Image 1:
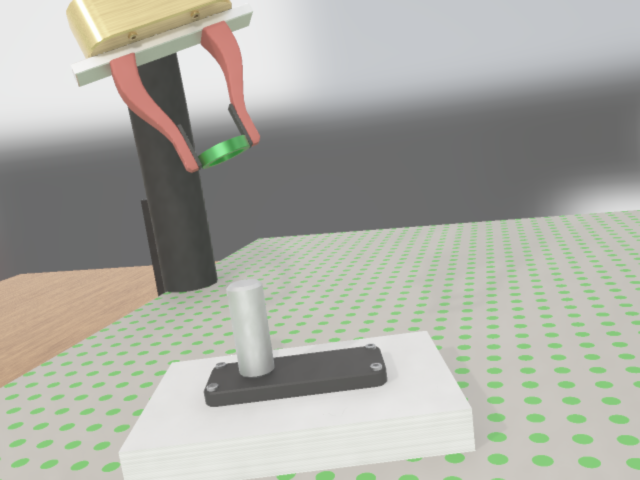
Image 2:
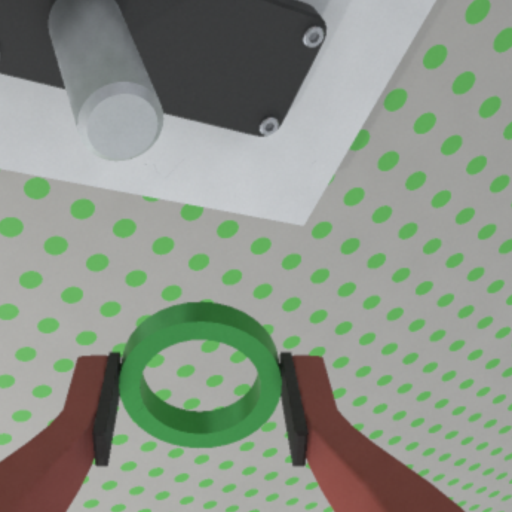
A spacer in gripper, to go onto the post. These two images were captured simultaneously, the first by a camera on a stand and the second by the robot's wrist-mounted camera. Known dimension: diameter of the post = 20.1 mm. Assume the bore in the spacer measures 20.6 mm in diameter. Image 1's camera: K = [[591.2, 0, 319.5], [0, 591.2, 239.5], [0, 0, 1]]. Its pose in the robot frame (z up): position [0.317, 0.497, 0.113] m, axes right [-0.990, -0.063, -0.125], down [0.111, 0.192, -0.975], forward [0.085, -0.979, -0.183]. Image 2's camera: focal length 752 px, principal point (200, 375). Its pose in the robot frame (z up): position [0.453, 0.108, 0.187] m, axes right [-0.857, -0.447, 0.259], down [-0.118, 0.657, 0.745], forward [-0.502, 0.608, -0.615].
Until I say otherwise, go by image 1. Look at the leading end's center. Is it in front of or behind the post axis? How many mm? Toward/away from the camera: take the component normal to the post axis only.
5.0 mm in front

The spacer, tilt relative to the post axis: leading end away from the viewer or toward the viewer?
Toward

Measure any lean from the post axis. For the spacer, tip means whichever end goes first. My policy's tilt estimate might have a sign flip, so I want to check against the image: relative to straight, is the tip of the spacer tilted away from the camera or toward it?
The tip is tilted toward the camera.

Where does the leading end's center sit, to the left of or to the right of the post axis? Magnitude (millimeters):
1.1 mm right

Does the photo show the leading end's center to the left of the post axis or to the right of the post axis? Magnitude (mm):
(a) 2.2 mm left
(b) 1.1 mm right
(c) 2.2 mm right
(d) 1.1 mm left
b

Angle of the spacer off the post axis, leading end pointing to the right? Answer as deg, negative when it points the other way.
17

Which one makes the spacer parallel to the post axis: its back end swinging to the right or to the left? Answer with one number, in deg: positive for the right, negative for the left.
17
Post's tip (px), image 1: (243, 283)
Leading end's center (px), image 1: (226, 157)
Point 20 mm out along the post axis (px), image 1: (238, 247)
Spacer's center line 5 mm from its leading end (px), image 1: (222, 148)
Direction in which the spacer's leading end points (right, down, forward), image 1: [0.43, 0.90, 0.08]
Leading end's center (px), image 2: (200, 367)
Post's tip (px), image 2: (122, 127)
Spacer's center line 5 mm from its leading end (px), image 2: (200, 385)
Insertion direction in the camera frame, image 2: [-0.26, -0.74, 0.62]
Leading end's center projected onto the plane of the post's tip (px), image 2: (123, 147)
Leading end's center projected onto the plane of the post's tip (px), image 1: (246, 284)
